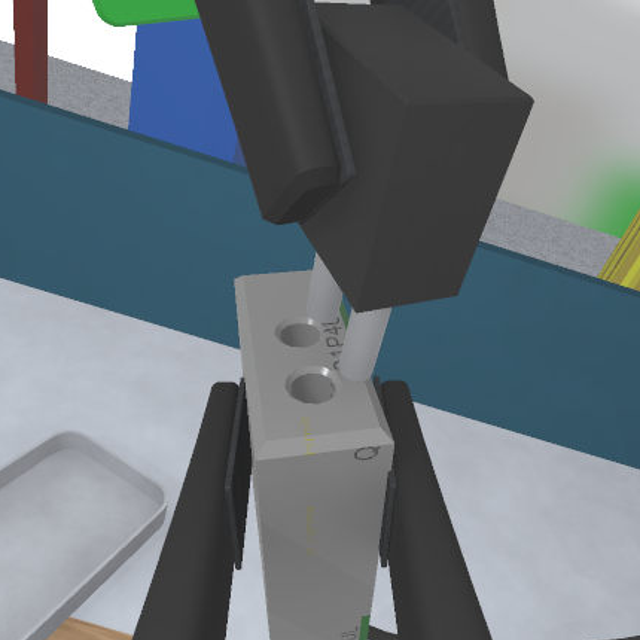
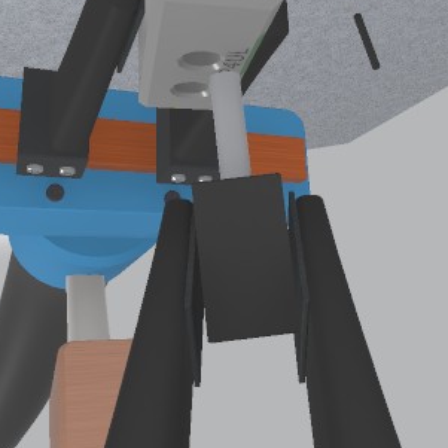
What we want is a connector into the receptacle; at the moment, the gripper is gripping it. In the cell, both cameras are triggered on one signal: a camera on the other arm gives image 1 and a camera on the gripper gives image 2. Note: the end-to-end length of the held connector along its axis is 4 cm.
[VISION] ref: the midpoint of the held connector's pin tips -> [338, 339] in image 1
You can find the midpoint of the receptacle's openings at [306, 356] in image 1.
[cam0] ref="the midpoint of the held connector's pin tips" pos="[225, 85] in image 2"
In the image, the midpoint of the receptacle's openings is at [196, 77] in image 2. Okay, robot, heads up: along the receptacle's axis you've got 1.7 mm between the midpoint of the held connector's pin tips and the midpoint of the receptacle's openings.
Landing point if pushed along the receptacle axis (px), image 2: [225, 76]
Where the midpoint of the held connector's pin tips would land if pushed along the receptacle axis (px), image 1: [337, 348]
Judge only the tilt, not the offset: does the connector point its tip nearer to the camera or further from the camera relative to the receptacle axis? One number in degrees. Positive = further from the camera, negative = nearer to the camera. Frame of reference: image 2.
-8
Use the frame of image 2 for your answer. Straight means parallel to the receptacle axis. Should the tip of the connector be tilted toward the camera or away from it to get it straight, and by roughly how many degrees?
Away from the camera, 8°
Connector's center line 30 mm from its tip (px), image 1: [383, 140]
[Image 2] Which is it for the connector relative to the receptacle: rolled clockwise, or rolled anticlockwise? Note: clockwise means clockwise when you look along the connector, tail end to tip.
Anticlockwise
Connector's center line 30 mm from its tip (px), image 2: [246, 264]
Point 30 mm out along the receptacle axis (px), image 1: [306, 147]
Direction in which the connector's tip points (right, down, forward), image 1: [-0.14, 0.70, 0.70]
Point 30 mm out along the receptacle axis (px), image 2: [199, 255]
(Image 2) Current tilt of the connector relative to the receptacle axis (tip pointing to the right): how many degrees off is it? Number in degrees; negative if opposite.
-5
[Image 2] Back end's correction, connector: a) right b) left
b
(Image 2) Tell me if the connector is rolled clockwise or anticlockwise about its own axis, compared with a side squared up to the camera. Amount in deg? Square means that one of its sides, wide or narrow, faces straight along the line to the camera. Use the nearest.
0 deg
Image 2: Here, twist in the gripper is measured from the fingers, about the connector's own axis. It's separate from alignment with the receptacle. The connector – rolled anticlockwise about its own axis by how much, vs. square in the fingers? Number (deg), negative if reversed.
0
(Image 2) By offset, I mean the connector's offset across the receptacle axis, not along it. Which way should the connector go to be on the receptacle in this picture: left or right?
left
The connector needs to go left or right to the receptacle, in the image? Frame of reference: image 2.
Left
